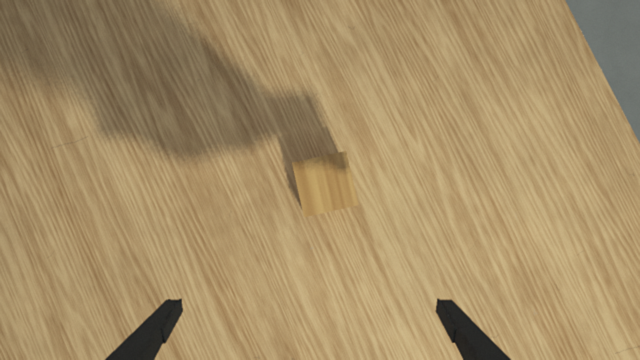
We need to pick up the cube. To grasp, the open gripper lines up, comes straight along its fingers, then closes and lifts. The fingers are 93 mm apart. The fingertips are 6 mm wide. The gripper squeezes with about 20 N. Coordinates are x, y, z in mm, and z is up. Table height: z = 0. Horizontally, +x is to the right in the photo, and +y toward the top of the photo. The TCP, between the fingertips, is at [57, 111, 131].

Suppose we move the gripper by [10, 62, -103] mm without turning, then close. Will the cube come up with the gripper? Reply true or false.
true

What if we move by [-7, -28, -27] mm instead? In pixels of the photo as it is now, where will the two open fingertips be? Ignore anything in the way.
[187, 353] and [400, 352]

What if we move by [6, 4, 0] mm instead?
[199, 293] and [451, 293]
